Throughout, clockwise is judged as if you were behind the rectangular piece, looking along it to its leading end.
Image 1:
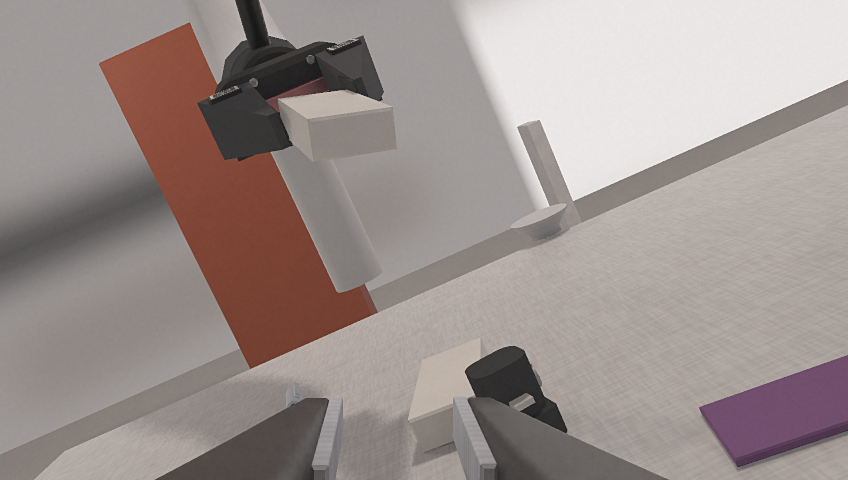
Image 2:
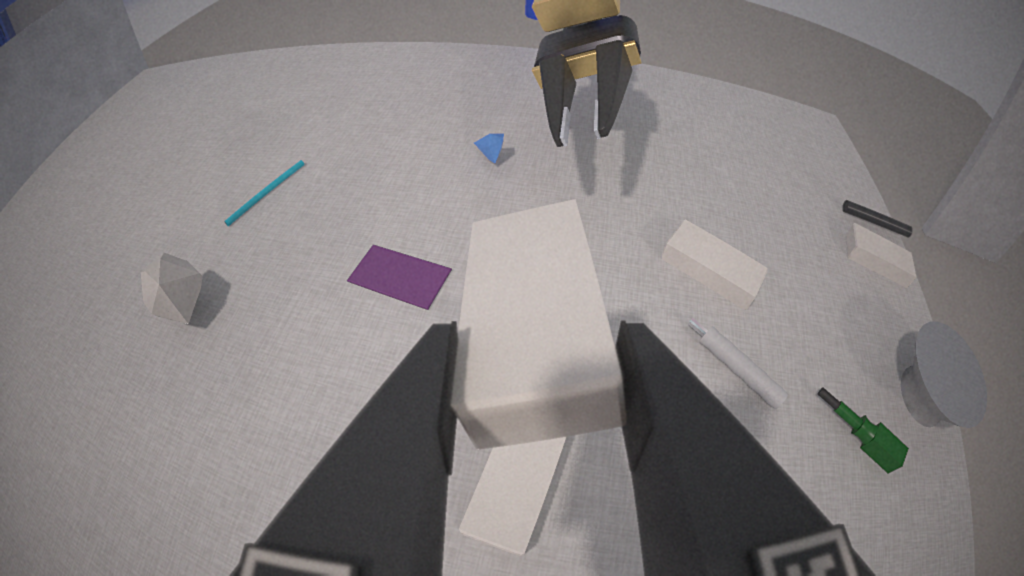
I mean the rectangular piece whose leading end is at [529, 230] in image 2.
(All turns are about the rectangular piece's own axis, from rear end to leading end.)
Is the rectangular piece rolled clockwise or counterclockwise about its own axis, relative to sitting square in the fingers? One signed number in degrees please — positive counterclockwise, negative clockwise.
15
